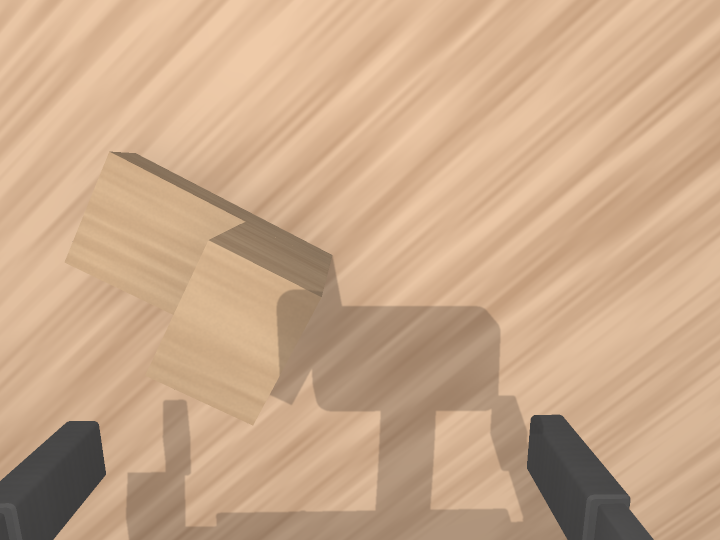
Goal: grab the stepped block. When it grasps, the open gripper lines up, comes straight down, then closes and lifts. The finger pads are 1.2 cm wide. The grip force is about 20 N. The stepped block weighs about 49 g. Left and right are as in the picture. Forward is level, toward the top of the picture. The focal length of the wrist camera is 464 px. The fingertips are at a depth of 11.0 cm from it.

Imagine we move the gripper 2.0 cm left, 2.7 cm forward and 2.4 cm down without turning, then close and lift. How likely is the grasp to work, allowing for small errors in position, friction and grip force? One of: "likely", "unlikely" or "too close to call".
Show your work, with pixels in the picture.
Open fingertips: (65, 309) and (431, 305)
Their height above the table: 3.2 cm
Way in: clear.
The fingers overlap it by 2.0 cm from their tips.
Width at the pads: 3.8 cm
Once gripped, the pads press on it about 5° from head-on.
Weight: about 49 g
Center of mass: (224, 281), 1.2 cm horizontally from the middle of where it's gripped
The pads can hold that.
Answer: likely
